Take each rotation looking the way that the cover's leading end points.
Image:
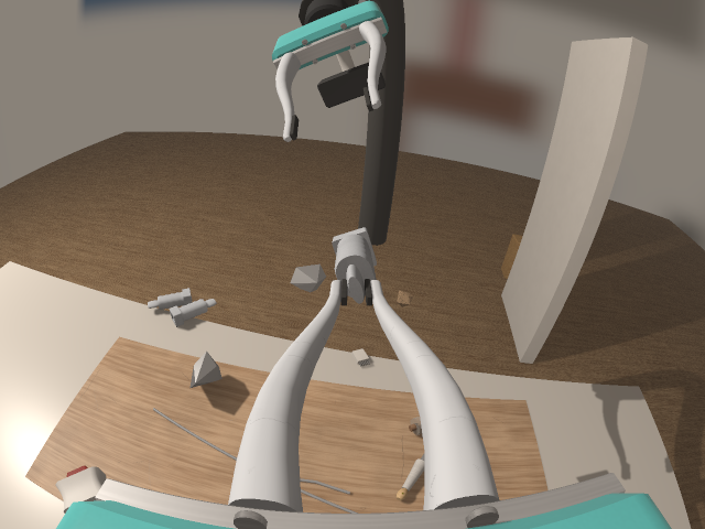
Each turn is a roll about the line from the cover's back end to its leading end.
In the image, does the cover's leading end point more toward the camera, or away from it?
Away

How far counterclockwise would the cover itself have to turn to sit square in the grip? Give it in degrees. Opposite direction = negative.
-18

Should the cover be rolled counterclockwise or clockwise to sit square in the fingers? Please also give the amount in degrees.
18° clockwise
